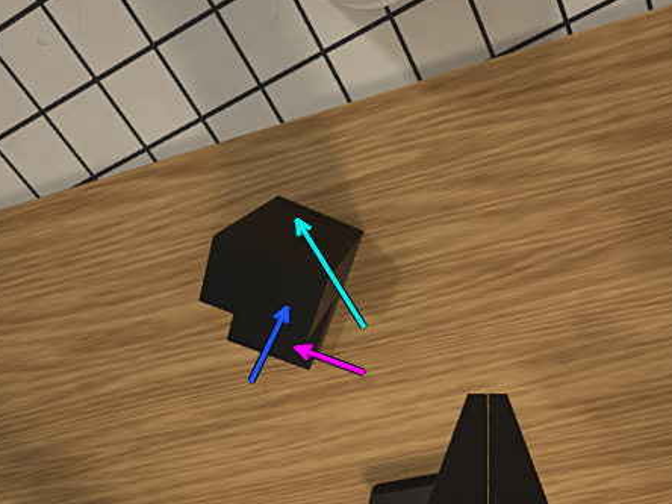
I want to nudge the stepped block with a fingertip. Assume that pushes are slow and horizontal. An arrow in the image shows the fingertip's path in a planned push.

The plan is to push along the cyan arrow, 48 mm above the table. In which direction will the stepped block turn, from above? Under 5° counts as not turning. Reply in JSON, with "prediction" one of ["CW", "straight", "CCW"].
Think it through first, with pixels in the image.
The push goes from (363, 326) to (297, 220).
In the image, it goes mostly up.
The center of mass is at (289, 279). Projected to the push's height, it's at (265, 306).
The push's line passes right of the center of mass.
Pushing up, right of the center of mass, turns it counterclockwise.
Answer: {"prediction": "CCW"}
